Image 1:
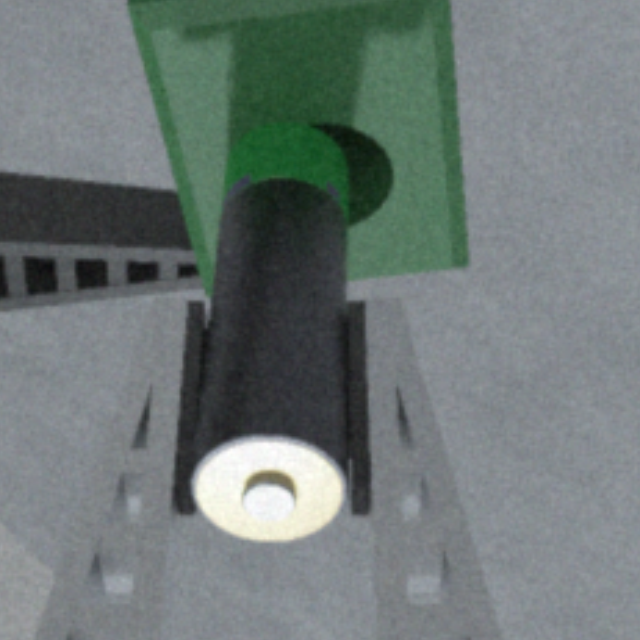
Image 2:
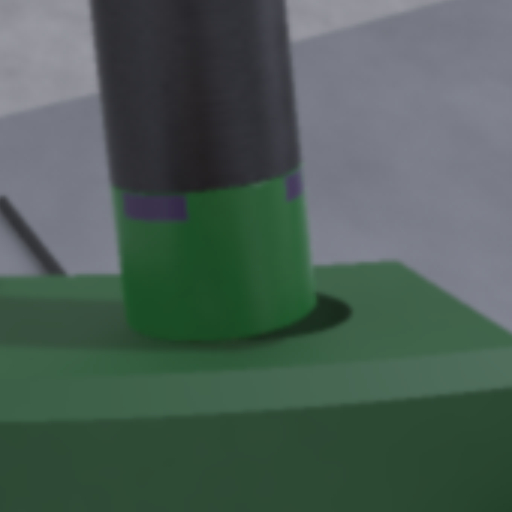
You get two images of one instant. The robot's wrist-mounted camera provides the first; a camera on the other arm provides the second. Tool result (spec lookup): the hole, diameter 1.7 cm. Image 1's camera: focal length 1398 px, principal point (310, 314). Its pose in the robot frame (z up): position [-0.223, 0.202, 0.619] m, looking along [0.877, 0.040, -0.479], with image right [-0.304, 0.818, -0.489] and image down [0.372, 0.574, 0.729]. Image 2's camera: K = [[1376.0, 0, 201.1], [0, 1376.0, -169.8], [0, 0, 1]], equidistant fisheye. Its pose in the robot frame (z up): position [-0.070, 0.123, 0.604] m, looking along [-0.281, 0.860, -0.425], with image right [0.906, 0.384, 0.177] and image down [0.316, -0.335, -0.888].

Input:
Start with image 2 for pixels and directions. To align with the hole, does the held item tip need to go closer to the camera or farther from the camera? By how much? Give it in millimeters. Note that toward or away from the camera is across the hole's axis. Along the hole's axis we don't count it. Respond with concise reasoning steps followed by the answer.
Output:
Image 2: tip at (221, 314), hole at (243, 310)
Image 1: tip at (286, 172), hole at (322, 179)
Let g be the gap along the axis, d the offset away from image 2's camera, and s the offset to the right in image 2
s ≈ -1.7 mm
In image 2 it looks -0.2 mm out along the axis: 0.97 g + 0.25 d = -0.2
In image 1 it looks -4.1 mm across the axis (right is positive): 0.99 d - 0.12 s = -4.1
Solving: g = 0.9 mm, d = -4.3 mm
Answer: Farther, 4.3 mm
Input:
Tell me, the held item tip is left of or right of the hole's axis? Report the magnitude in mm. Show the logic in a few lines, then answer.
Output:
Tip at (221, 314), hole at (243, 310)
Gap along the axis ≈ 0.9 mm
Pushed straight in, it lands at (221, 325)
Its miss has a component of 22.4 px left
Scale that way ≈ 13.09 px/mm
Offset = 22.4 / 13.09 = 1.7 mm
Answer: Left, 1.7 mm
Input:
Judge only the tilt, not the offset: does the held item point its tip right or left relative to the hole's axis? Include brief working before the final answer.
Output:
Tip at (221, 314)
20 mm back along its center line: (193, 53)
If it were straight, that would be at (221, 50)
The difference has a component of 28.5 px left
At about 13.65 px/mm, that's 28.5 / 13.65 = 2.1 mm
Its rear end leans asin(2.1 / 20) = 6° that way, so its tip points right
Answer: Right
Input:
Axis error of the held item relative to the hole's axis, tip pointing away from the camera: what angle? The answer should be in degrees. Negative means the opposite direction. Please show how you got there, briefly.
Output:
If it were straight, the held item would be seen about 75° from end-on
It's seen about 72° from end-on
Its rear end leans 75 - 72 = 3° closer to the camera, so its tip points farther from the camera
Answer: 3
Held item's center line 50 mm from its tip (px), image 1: (269, 492)
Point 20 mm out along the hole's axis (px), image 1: (328, 301)
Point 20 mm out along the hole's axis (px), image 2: (244, 58)
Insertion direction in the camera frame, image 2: [0.00, 1.00, -0.09]
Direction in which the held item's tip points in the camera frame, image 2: [0.10, 0.99, -0.04]
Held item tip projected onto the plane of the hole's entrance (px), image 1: (286, 167)
